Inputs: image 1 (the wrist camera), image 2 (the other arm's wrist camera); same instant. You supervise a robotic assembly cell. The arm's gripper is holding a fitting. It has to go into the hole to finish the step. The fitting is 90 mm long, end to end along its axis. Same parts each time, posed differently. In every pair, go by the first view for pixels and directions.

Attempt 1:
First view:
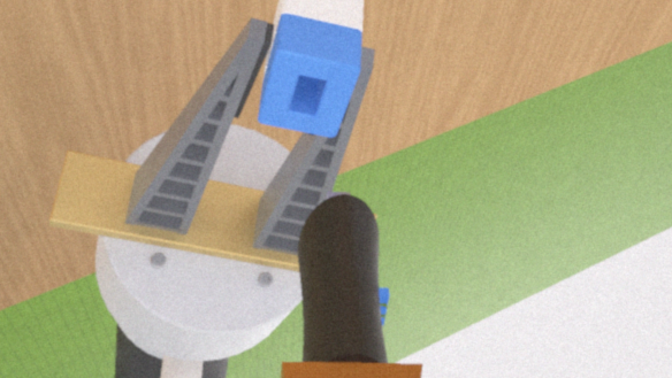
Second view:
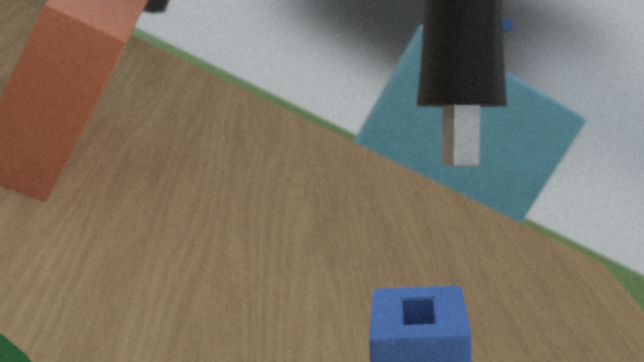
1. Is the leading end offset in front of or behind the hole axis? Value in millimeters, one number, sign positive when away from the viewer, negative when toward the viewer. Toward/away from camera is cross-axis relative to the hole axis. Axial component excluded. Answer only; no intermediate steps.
1.9
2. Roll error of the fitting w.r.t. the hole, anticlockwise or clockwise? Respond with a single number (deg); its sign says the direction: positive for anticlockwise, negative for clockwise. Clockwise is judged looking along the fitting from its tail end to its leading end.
9
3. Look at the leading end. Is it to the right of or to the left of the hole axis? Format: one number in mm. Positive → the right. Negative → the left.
7.3
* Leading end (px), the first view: (336, 209)
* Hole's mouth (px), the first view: (307, 97)

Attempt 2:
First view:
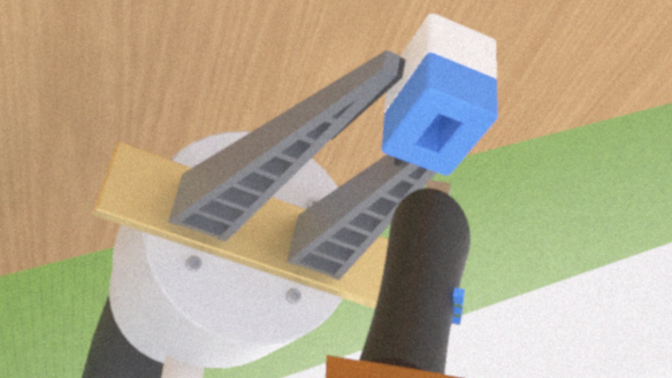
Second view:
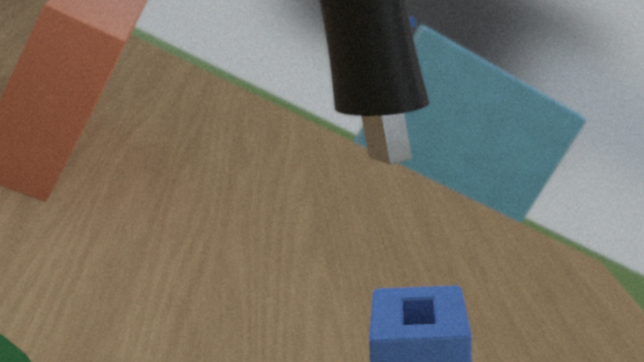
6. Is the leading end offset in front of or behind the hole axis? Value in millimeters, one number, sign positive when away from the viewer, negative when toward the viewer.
-10.4
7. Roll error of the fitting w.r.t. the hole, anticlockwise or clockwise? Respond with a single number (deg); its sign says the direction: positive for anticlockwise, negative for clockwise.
26
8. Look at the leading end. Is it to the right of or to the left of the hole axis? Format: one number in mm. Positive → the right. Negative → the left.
0.3
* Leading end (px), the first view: (438, 197)
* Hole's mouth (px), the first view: (438, 135)

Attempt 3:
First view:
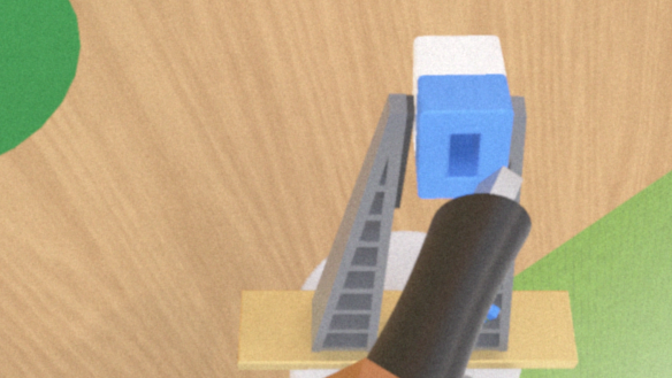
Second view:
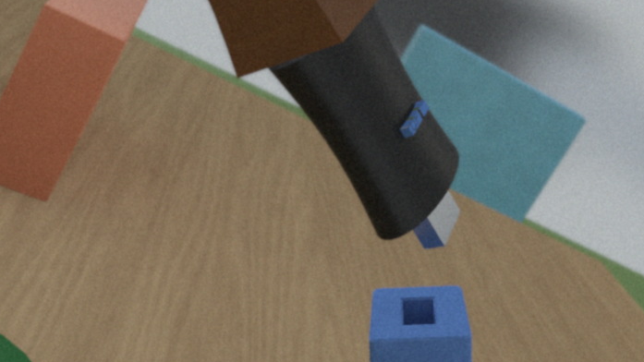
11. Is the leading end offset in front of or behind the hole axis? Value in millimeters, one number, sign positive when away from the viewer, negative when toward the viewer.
-4.9
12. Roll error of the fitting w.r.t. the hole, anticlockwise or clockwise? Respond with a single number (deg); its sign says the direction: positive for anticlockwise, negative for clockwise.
-27
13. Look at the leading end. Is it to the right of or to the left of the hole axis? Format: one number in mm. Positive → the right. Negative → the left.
5.8
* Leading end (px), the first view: (500, 180)
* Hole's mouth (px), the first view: (464, 157)

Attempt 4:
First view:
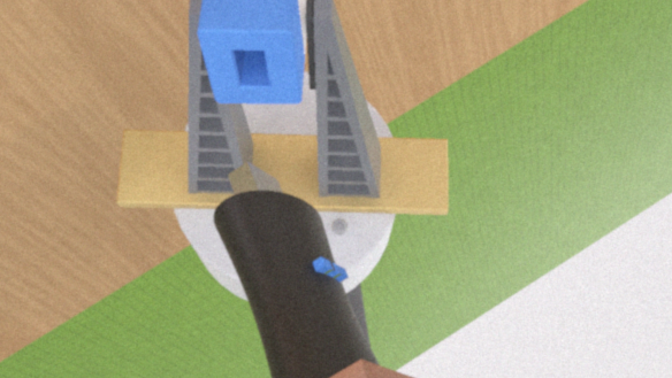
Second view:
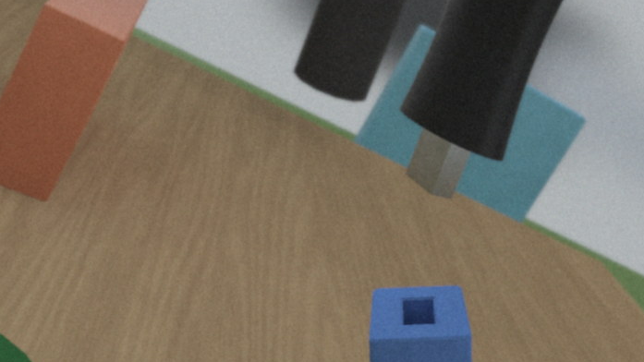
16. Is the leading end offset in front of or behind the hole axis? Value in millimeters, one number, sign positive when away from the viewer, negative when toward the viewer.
0.2
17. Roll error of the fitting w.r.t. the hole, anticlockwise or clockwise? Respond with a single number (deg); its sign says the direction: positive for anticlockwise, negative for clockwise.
28
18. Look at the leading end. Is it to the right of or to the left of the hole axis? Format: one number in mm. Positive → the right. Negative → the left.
2.1
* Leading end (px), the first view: (252, 176)
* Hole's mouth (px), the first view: (252, 70)
